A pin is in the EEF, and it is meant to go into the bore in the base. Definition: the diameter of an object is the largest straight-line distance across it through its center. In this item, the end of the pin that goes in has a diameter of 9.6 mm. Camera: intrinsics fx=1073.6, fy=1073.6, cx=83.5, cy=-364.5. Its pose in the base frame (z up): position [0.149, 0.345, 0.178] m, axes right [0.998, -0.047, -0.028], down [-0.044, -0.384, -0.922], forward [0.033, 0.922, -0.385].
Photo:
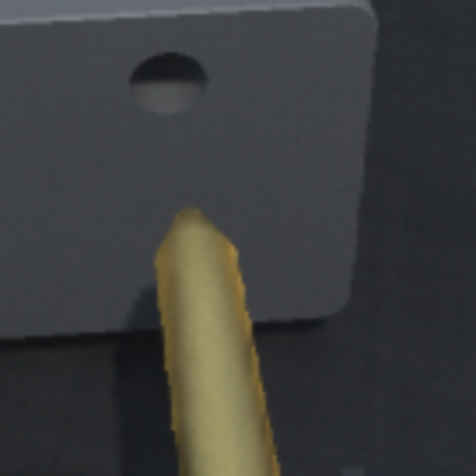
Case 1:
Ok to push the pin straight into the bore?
Yes. It's lined up and straight, so push it straight in.
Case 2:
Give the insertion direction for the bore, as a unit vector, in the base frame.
[0.00, 1.00, 0.00]
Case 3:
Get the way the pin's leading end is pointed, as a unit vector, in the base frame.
[0.00, 1.00, 0.00]
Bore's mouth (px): (168, 83)
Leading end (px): (188, 217)
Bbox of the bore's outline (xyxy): [128, 52, 207, 113]
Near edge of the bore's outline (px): (163, 53)
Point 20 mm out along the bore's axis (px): (187, 209)
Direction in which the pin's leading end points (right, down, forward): [-0.05, -0.38, 0.92]
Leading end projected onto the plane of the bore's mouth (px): (168, 84)
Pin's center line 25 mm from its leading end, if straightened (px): (223, 437)
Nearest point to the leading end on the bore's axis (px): (188, 216)
